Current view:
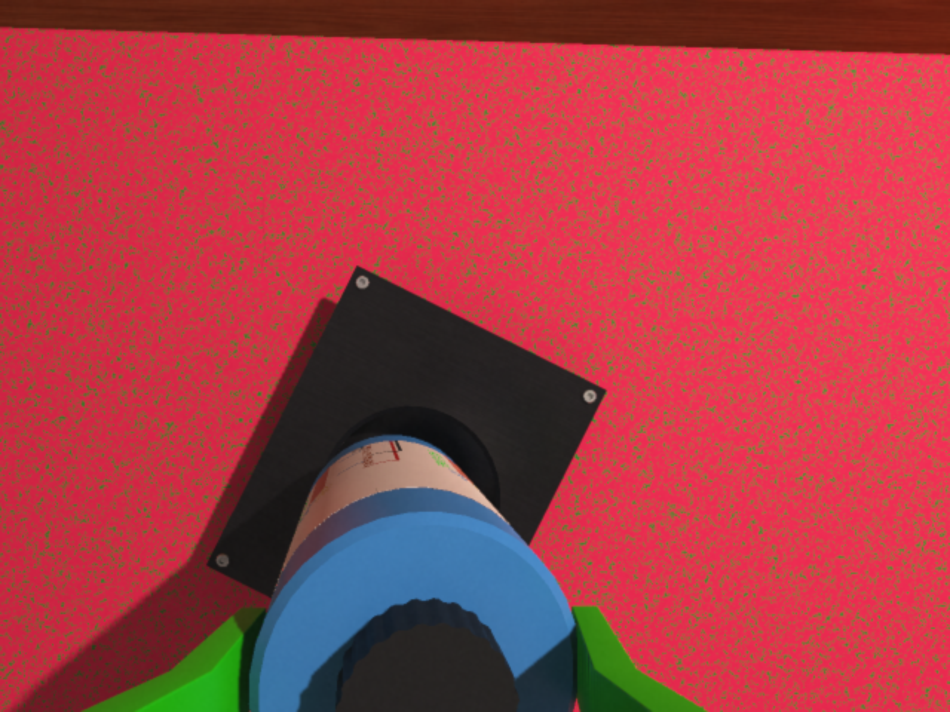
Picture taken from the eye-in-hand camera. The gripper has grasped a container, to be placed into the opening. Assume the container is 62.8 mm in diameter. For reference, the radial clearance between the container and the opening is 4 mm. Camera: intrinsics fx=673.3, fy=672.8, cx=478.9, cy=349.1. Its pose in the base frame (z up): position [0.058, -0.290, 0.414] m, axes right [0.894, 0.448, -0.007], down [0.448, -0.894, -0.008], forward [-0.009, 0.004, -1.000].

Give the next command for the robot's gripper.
Swing the container's back end 10.6° left, pivoting on its leading end. Shift the container 4.6 mm right and 2.8 mm up in the image. Then push it straight in.
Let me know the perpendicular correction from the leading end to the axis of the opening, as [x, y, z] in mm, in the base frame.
[2.9, 4.6, 0.0]
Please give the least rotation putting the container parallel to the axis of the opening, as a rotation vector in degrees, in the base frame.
[5, -9, 0]
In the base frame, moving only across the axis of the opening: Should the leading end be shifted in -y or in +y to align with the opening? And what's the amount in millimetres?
+y, 4.6 mm
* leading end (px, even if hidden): [390, 517]
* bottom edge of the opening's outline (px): [409, 582]
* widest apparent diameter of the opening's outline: 171 px
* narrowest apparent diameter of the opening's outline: 170 px
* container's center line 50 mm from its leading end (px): [398, 557]
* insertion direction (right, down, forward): [0.01, 0.01, 1.00]
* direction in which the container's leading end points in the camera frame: [-0.18, 0.01, 0.98]
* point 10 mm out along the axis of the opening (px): [407, 501]
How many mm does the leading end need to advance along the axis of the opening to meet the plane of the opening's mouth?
Hard to tell from nearly end-on: about 10 to 39 mm. A side view would settle it.
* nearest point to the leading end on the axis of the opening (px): [402, 510]
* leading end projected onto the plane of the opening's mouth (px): [398, 503]
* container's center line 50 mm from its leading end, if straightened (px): [367, 558]
